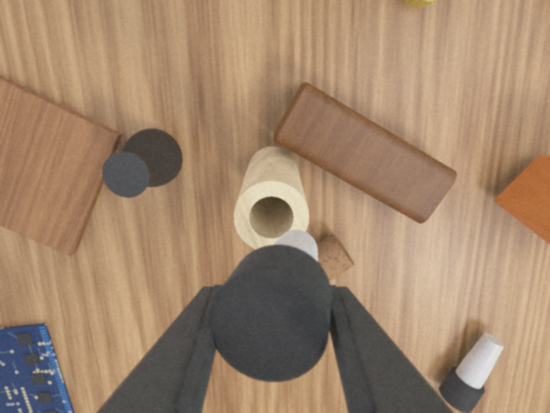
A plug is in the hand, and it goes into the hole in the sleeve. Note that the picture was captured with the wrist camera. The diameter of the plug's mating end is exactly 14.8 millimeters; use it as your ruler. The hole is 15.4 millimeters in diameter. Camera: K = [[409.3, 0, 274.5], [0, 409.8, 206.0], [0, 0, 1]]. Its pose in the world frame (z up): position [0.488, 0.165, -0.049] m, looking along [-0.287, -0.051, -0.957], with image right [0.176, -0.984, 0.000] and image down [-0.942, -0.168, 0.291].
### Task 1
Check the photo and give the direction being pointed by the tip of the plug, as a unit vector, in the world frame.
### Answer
[-0.06, -0.18, -0.98]
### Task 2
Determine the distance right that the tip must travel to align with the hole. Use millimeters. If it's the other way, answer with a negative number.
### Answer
-7
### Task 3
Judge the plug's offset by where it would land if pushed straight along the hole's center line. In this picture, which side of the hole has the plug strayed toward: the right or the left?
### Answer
It has strayed toward the right.
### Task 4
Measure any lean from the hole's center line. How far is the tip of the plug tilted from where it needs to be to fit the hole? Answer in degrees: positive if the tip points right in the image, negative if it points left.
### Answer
+9°
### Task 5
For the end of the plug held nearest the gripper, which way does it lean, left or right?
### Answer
left
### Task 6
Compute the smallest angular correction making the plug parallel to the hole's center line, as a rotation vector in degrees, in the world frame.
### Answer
[10, -4, 0]
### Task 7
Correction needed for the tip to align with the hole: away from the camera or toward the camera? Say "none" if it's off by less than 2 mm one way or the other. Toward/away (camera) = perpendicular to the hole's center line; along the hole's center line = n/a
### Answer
none
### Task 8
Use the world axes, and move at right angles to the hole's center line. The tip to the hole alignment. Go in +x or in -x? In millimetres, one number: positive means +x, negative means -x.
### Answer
-2
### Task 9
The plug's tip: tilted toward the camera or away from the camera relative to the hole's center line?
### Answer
away
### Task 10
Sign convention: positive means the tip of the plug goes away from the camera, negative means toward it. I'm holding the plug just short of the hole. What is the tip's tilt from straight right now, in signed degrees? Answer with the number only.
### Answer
6
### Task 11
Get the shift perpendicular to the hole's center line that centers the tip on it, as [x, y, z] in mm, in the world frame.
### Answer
[-2.1, 6.8, 0.0]
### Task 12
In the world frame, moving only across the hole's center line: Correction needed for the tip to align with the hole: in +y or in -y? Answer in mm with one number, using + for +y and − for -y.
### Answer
7
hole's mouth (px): (271, 217)
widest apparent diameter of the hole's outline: 45 px
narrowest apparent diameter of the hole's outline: 42 px
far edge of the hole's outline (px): (272, 238)
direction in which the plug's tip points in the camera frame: [0.16, -0.20, 0.97]
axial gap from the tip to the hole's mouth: 30 mm
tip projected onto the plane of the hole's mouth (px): (292, 215)
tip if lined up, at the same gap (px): (270, 252)
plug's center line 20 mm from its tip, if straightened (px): (300, 284)
